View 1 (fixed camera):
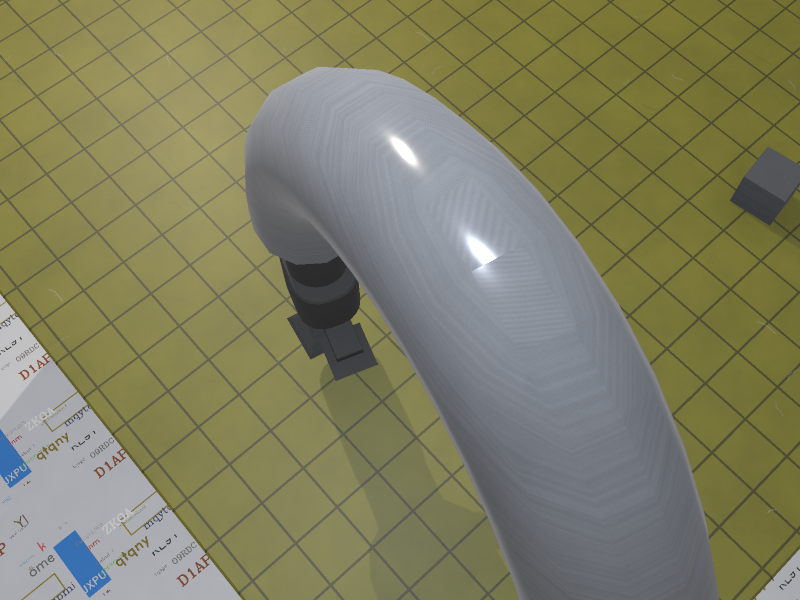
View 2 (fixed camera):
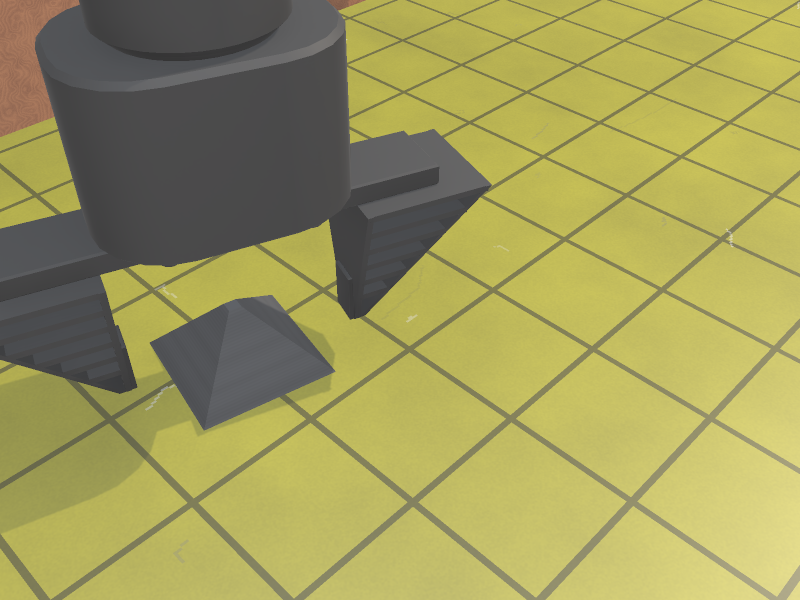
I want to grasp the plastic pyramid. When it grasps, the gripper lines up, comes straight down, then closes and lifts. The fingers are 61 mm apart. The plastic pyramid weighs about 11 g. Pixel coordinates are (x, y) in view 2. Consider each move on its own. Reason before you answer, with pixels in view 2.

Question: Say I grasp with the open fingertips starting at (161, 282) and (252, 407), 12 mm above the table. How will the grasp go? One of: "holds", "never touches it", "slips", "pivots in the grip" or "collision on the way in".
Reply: Way in: clear.
The fingers overlap it by 5 mm from their tips.
They meet a corner or a slope.
That's too steep for friction to hold.
Answer: slips

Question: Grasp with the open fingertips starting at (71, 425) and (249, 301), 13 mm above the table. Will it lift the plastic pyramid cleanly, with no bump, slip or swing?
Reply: Way in: a finger hits the plastic pyramid at (248, 298).
Answer: No
